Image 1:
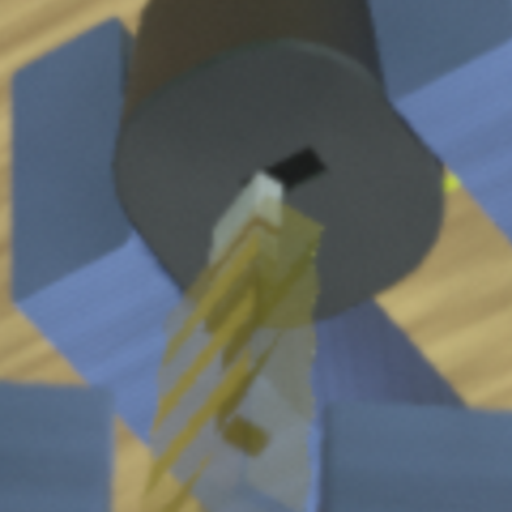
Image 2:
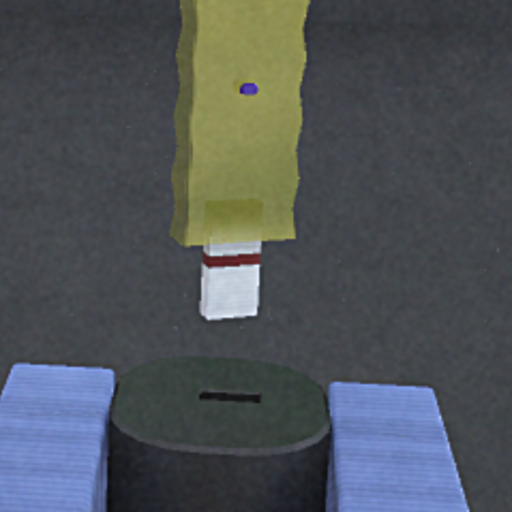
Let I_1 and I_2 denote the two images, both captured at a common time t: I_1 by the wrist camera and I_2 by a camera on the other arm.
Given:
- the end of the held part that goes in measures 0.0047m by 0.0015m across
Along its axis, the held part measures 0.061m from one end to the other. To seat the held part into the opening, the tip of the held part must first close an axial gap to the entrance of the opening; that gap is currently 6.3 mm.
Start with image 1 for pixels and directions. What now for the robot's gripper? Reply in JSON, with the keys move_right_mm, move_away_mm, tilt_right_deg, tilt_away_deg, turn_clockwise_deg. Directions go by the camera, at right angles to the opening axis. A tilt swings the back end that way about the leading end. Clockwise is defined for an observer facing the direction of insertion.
{"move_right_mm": 1.9, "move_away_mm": 1.9, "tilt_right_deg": 0, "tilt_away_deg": 0, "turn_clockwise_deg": 23}

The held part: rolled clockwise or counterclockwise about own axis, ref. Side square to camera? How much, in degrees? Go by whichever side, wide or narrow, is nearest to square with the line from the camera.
29° clockwise
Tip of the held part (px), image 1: (247, 205)
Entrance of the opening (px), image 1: (282, 177)
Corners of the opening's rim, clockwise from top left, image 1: (239, 184), (309, 147), (326, 170), (256, 207)
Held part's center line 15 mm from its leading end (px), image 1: (233, 365)
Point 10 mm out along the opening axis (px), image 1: (276, 273)
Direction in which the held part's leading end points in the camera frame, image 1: [0.09, -0.38, 0.92]
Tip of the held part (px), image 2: (228, 314)
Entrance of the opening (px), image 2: (229, 395)
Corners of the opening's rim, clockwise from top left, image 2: (200, 389), (259, 393), (259, 402), (199, 398)
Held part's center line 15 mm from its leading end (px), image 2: (237, 144)
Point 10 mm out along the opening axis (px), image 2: (235, 283)
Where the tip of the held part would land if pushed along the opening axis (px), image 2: (225, 383)
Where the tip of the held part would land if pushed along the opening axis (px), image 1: (252, 147)
